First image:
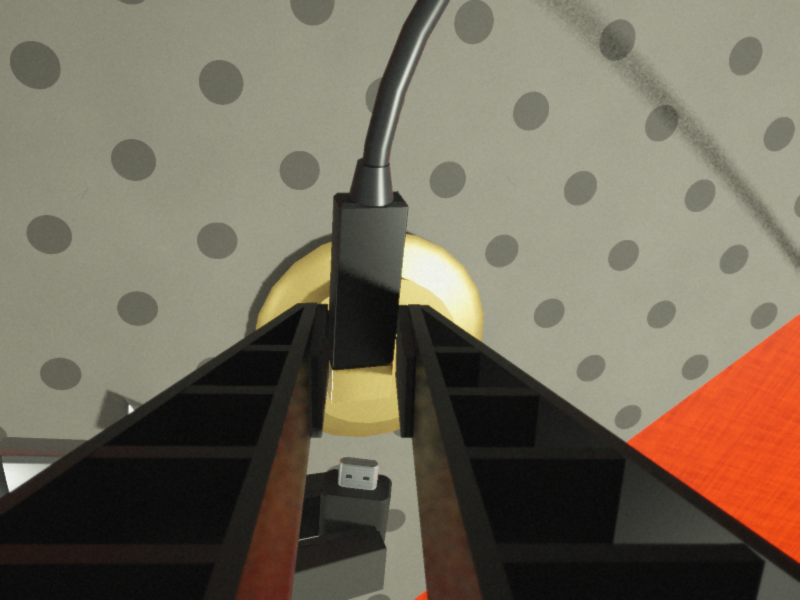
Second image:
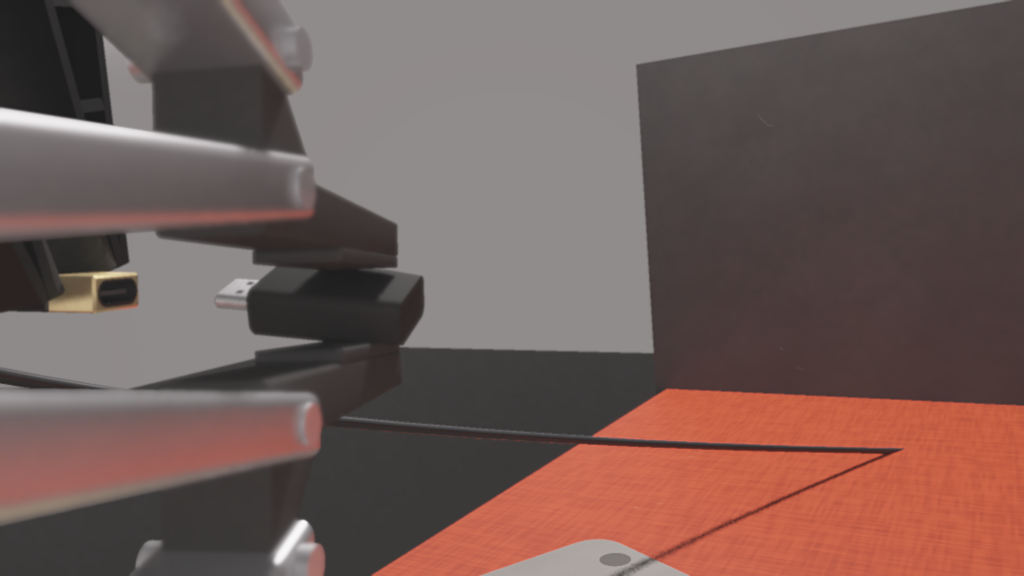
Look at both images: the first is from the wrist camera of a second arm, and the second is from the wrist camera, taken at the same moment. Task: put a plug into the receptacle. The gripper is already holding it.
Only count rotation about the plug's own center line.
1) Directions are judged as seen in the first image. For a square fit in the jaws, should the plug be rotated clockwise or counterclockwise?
Counterclockwise
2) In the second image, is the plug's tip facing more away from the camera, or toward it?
Away
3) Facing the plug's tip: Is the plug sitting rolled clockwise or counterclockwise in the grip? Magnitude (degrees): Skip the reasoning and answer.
Clockwise, 23°
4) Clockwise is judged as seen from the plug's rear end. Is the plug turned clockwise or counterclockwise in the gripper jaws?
Counterclockwise
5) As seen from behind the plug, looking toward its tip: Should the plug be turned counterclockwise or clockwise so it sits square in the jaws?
Clockwise
